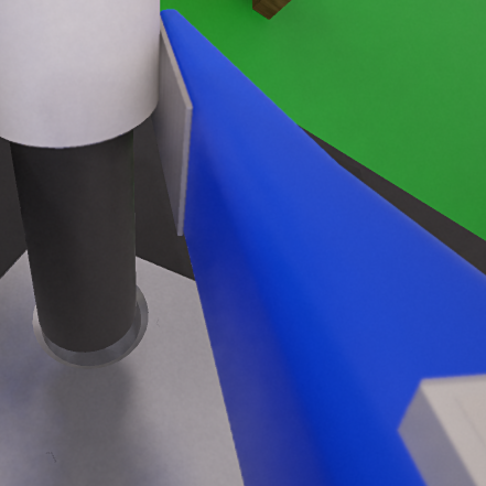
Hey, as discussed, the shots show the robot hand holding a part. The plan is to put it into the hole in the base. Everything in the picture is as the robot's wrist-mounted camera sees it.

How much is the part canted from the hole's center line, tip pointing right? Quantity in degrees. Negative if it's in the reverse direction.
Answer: 1

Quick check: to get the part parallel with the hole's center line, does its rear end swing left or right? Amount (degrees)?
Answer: 1 degree right

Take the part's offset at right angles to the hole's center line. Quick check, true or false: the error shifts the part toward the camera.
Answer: True

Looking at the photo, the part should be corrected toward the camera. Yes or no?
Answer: No

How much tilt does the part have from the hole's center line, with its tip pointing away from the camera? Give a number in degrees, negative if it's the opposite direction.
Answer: -1
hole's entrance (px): (90, 313)
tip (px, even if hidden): (87, 314)
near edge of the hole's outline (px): (94, 361)
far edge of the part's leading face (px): (85, 284)
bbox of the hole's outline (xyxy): [40, 272, 141, 361]
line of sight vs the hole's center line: 36 degrees

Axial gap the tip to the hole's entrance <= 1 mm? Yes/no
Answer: no
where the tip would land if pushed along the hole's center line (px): (90, 350)
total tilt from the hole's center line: 1 degree
